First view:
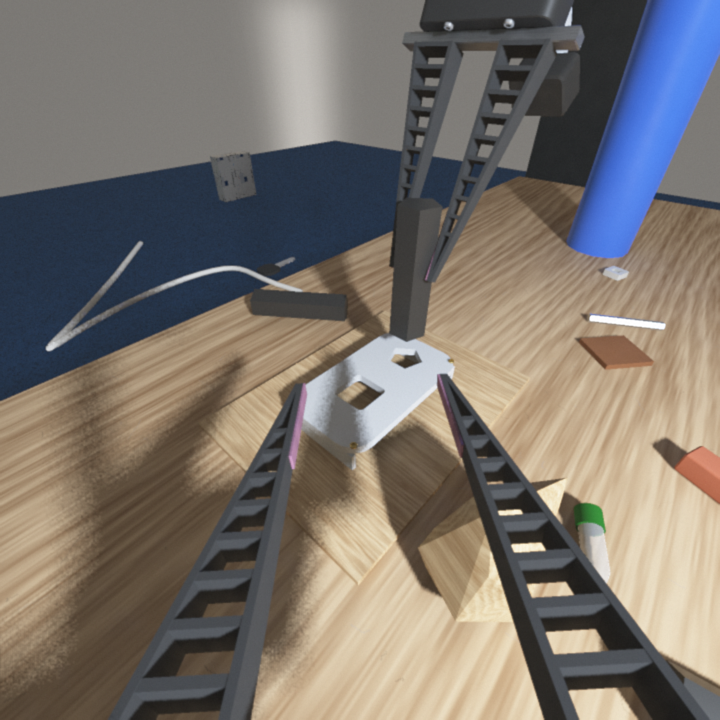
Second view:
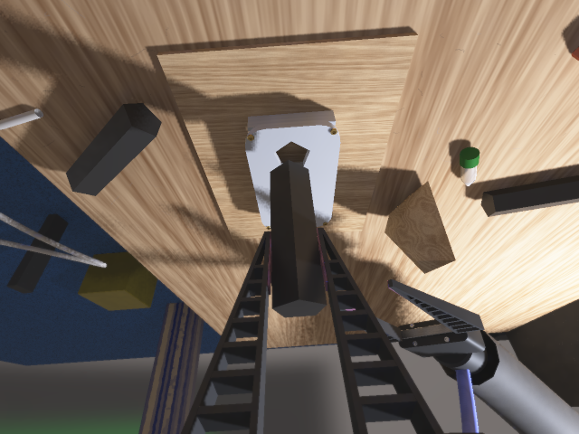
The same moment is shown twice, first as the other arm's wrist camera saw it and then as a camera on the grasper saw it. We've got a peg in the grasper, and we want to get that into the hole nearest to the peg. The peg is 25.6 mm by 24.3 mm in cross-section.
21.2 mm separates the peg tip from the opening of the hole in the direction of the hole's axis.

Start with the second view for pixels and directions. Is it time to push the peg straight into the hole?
No. Shift the peg 2.8 mm right and 2.8 mm away from the camera. Then push it straight in.
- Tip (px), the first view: (406, 331)
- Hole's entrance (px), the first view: (405, 357)
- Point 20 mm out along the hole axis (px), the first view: (407, 335)
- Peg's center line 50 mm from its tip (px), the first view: (413, 268)
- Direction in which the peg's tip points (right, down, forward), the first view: [-0.02, 0.78, 0.63]
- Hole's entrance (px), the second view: (292, 156)
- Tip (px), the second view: (289, 174)
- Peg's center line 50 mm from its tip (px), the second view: (294, 238)
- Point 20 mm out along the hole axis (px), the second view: (293, 176)
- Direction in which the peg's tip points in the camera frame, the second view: [-0.05, -0.80, 0.60]
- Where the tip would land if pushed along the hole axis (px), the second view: (288, 153)
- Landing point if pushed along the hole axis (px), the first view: (404, 354)
